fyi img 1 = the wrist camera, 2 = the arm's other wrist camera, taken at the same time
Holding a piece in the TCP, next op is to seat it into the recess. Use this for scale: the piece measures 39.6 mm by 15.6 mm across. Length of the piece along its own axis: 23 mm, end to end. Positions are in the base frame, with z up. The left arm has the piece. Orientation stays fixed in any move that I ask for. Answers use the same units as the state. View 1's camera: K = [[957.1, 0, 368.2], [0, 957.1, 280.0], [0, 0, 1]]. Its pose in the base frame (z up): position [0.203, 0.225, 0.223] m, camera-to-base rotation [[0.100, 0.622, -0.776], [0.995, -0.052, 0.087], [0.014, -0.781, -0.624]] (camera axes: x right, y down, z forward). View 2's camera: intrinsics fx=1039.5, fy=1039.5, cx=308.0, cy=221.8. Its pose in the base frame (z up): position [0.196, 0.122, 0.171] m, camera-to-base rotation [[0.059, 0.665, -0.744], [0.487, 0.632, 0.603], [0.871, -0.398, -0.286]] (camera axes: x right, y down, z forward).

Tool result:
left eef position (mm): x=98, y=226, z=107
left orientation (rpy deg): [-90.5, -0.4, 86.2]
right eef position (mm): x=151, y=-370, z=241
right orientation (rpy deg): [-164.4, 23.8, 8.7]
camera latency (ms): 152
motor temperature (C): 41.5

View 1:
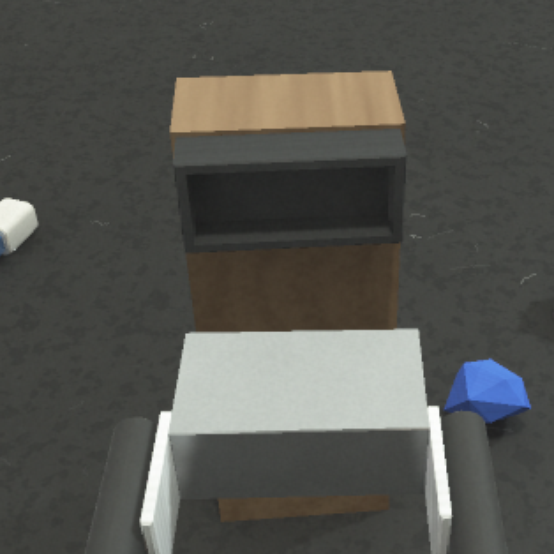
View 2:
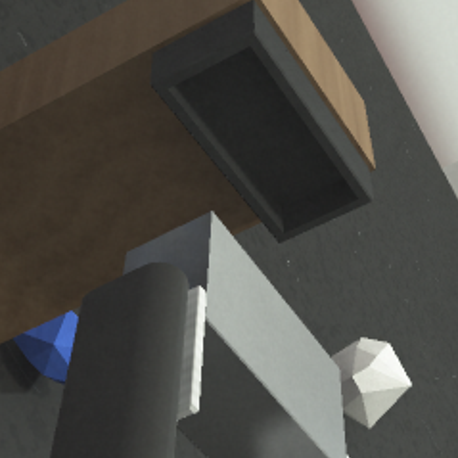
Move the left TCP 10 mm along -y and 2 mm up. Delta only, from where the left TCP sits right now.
x=0, y=-10, z=2
